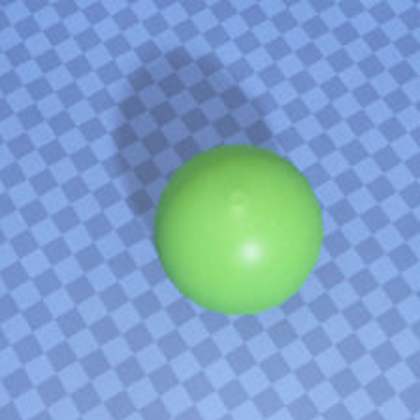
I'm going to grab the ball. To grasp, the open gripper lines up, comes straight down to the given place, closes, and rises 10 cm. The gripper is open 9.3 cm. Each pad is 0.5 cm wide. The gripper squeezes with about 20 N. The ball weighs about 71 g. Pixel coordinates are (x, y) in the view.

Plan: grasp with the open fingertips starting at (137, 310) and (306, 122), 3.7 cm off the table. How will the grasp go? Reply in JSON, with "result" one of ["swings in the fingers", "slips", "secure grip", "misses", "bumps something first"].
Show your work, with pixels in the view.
Way in: clear.
The fingers overlap it by 2.3 cm from their tips.
Width at the pads: 5.7 cm
Once gripped, the pads press on it about 15° from head-on.
Weight: about 71 g
Center of mass: (238, 229), 0.6 cm horizontally from the middle of where it's gripped
The pads can hold that.
Answer: {"result": "secure grip"}
